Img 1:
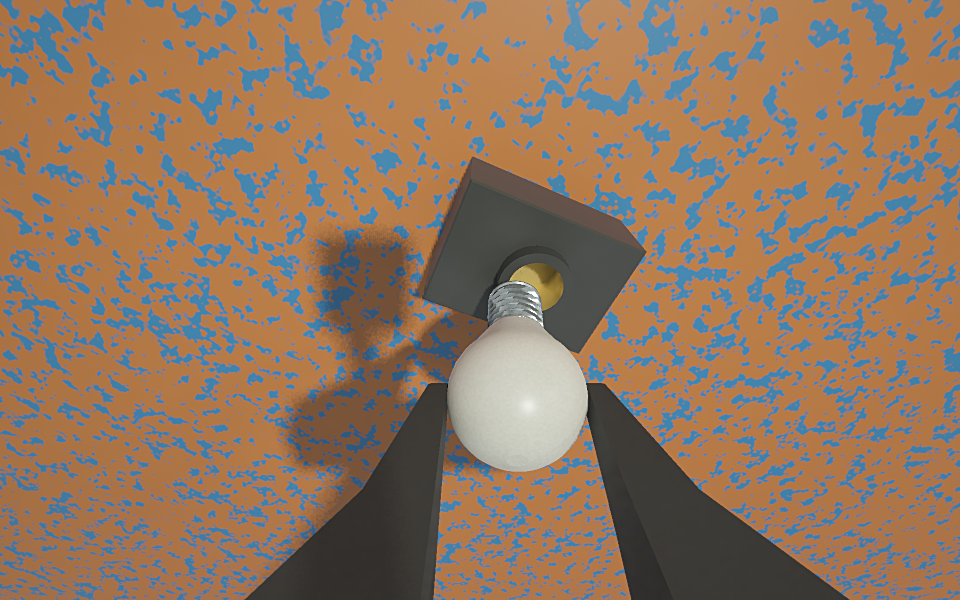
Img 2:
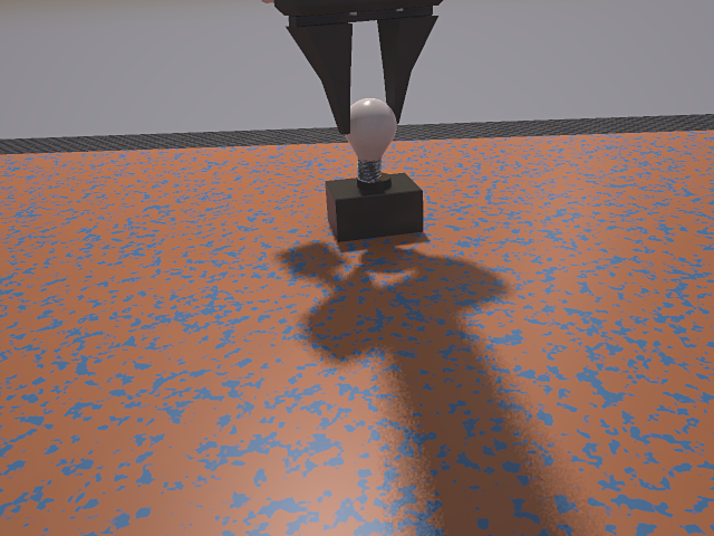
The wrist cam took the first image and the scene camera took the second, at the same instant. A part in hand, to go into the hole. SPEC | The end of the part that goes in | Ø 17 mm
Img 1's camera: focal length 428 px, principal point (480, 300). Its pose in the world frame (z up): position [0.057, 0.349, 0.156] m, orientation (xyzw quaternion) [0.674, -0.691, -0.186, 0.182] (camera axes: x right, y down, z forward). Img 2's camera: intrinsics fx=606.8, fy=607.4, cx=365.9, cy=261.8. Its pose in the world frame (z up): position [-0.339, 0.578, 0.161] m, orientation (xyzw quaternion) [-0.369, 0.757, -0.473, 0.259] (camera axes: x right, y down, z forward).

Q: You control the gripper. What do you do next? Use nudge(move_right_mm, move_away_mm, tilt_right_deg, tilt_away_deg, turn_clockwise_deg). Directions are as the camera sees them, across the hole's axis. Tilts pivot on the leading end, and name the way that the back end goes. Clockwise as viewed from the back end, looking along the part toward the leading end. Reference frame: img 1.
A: nudge(7.1, -2.0, 5, -9, 0)
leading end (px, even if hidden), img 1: (514, 300)
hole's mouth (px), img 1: (535, 288)
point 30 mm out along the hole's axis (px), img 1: (548, 344)
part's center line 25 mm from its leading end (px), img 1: (515, 358)
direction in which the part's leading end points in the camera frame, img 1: [0.05, -0.64, 0.76]
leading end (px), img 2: (369, 178)
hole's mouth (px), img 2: (373, 177)
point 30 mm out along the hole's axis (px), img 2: (372, 134)
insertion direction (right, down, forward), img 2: [0.04, 0.91, 0.42]
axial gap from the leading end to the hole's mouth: 1.5 mm
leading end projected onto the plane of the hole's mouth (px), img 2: (369, 180)
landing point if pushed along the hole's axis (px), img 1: (514, 297)
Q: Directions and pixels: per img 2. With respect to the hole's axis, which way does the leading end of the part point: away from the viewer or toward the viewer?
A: away
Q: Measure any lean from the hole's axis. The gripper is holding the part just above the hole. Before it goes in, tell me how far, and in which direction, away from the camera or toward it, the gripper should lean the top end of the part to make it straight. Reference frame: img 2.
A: 10 degrees, away from the camera
